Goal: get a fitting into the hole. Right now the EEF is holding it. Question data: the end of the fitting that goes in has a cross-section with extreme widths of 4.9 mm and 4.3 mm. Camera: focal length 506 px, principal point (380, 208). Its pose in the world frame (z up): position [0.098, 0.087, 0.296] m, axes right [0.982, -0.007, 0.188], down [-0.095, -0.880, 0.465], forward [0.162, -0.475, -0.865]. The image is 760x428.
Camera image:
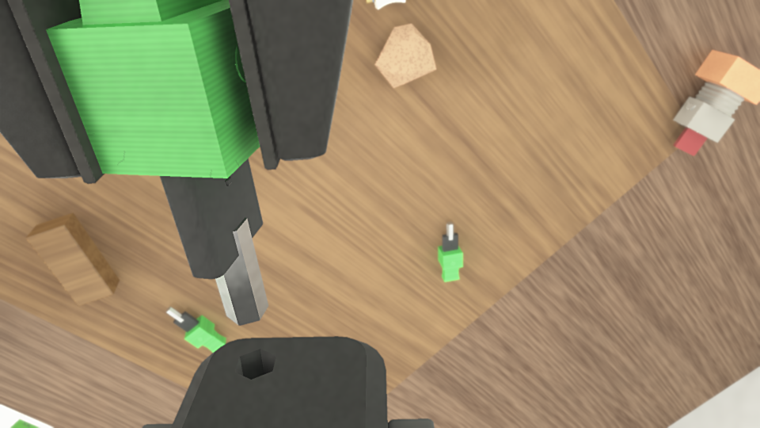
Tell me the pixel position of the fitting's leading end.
(248, 312)
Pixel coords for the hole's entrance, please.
(255, 363)
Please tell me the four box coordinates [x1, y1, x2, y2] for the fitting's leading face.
[228, 299, 267, 326]
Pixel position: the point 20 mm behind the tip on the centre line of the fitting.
(206, 159)
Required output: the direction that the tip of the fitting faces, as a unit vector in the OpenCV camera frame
[0.08, 0.86, 0.50]
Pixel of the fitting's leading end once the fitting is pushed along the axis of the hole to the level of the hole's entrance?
(256, 361)
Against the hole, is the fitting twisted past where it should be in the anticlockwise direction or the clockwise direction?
clockwise
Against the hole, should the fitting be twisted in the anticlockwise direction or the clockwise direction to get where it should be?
anticlockwise
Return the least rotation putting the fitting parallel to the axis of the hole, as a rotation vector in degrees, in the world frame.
[-4, 0, -4]
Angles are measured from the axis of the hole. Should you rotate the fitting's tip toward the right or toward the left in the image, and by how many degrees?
Toward the left, 4.8°
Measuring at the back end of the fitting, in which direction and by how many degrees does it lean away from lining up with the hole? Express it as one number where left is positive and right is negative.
+4.8°
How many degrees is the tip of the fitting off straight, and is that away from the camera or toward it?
3.0°, away from the camera
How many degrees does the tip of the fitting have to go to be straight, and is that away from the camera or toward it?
3.0°, toward the camera
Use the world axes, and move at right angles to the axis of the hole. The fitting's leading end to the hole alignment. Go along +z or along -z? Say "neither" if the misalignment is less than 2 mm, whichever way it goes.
neither
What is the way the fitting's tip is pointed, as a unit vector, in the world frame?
[0.08, -1.00, -0.02]
